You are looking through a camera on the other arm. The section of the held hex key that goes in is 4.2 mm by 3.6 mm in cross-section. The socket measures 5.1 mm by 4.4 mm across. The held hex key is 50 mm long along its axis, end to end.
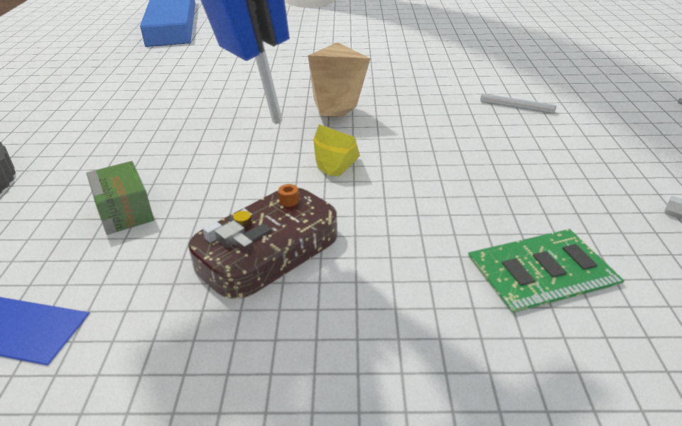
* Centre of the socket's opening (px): (288, 189)
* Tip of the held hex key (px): (277, 121)
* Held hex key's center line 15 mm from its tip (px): (269, 89)
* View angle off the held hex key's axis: 55.9°
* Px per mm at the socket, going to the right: 2.3
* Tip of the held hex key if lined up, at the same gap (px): (281, 123)
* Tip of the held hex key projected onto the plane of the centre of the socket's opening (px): (284, 187)
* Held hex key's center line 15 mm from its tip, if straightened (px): (274, 86)

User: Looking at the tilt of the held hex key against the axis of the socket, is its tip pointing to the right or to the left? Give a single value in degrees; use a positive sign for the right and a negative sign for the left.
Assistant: +7.3

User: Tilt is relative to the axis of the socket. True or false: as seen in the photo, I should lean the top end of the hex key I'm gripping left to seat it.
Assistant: False

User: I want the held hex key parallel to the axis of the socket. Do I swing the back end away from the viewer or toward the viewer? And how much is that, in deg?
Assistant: 7.7° away

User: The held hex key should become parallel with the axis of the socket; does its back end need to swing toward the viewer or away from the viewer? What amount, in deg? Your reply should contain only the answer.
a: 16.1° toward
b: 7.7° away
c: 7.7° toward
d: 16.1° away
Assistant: b

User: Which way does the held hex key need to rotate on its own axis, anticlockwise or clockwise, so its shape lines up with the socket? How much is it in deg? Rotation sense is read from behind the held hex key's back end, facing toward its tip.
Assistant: Can't tell exactly from this view: probably between 32.0° clockwise and 11.0° anticlockwise. I'd look again from closer, or from another side.

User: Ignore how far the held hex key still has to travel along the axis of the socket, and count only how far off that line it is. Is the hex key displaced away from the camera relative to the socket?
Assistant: Yes
